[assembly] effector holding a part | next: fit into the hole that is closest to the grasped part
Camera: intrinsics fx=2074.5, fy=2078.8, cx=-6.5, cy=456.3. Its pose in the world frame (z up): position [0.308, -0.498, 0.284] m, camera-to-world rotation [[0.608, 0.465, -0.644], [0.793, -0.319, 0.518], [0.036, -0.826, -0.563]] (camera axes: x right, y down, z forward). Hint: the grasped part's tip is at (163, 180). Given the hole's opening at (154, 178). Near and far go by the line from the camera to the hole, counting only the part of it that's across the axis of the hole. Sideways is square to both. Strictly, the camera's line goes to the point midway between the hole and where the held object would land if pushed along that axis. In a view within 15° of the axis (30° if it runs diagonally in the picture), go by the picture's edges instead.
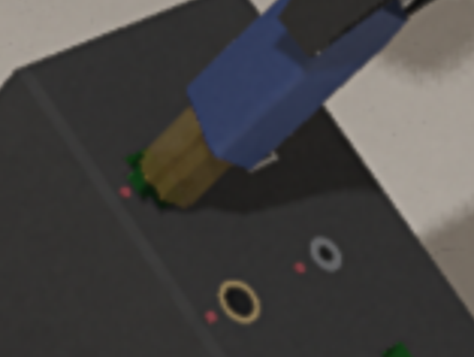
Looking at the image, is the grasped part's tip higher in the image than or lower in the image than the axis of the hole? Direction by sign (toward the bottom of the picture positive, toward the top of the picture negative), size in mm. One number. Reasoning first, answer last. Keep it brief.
Tip at (163, 180), hole at (154, 178)
Gap along the axis ≈ 1.8 mm
Pushed straight in, it lands at (158, 185)
Its miss has a component of 7.8 px toward the bottom of the picture
Scale that way ≈ 5.37 px/mm
Offset = 7.8 / 5.37 = 1.5 mm
Answer: 1.5

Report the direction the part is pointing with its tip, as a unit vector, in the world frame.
[-0.49, -0.36, -0.80]

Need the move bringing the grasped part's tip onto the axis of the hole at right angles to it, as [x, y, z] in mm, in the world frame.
[-1.2, -0.1, 0.9]

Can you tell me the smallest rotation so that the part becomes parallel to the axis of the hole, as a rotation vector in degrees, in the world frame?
[12, 5, -10]

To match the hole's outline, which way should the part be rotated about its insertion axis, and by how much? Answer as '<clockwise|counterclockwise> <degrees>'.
counterclockwise 29

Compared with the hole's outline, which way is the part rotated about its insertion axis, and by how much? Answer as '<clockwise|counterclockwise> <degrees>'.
clockwise 29

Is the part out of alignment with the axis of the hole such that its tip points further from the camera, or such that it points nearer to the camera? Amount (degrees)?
17 deg nearer
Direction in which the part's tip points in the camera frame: [-0.61, 0.54, 0.58]
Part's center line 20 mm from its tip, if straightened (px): (223, 122)
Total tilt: 17 deg
